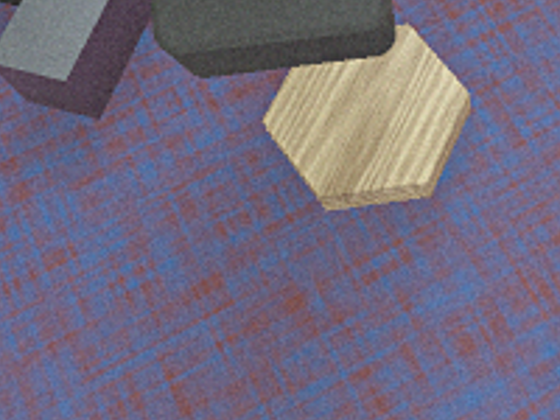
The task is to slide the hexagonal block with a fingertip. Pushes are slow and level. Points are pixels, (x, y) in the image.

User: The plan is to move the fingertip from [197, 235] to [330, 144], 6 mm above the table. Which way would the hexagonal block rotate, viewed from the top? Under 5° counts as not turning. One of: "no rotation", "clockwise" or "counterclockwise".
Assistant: no rotation
